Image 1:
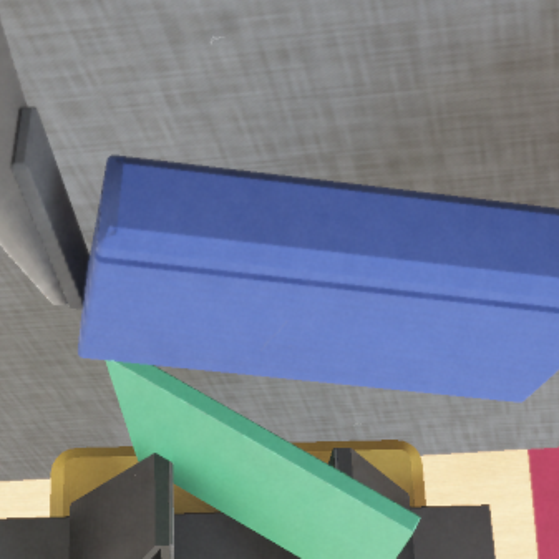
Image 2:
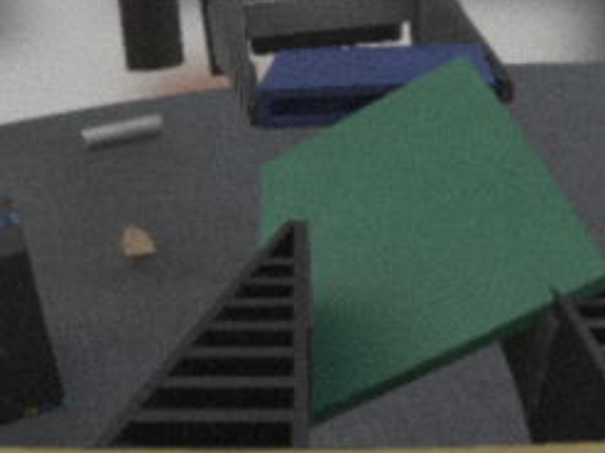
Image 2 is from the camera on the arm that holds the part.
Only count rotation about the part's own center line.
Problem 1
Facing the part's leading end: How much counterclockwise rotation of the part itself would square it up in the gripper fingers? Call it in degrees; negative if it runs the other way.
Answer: +32
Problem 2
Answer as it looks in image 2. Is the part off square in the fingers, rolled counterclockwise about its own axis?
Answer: yes
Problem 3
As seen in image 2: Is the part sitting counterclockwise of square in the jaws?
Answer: yes
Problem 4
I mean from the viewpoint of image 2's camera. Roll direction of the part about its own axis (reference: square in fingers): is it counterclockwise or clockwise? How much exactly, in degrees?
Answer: counterclockwise, 32°
